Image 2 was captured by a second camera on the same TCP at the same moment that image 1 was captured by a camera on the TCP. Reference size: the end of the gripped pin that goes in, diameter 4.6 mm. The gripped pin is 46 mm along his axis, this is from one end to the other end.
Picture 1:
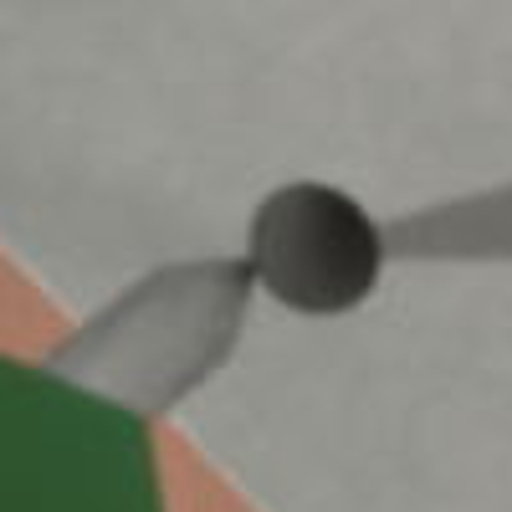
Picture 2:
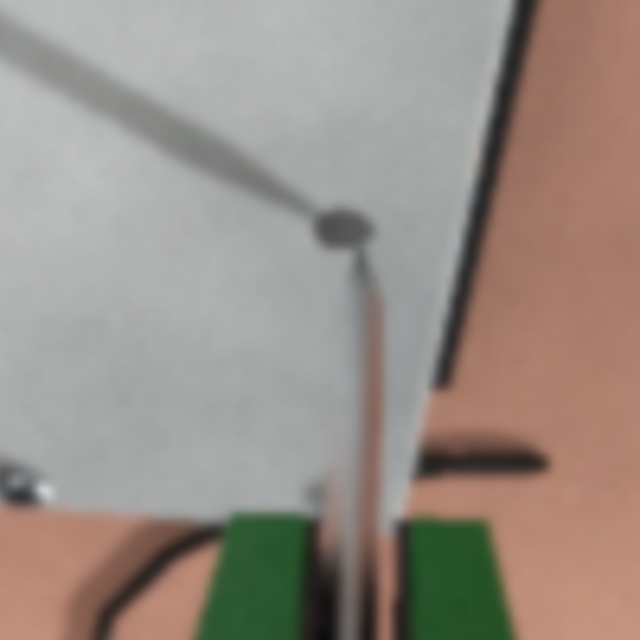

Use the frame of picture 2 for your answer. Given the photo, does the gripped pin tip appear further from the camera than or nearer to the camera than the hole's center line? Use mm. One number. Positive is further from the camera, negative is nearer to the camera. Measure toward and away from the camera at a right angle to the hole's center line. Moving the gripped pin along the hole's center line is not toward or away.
1.5

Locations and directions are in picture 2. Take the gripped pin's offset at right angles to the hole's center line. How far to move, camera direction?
1.5 mm toward the camera.

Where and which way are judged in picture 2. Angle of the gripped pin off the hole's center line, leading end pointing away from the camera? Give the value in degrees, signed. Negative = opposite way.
-1

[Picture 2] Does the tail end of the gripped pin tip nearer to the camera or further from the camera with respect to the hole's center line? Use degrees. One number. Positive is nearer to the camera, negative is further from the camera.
-1
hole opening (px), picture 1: (313, 249)
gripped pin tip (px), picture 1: (250, 264)
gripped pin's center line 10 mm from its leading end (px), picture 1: (154, 343)
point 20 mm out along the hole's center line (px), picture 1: (121, 423)
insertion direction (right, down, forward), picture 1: [0.47, -0.34, 0.82]
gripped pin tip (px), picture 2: (361, 250)
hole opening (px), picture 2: (342, 230)
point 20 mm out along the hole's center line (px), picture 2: (336, 406)
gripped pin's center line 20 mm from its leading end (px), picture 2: (356, 430)
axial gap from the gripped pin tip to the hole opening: 1.1 mm
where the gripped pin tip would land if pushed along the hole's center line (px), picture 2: (362, 241)
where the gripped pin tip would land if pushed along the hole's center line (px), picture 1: (260, 255)
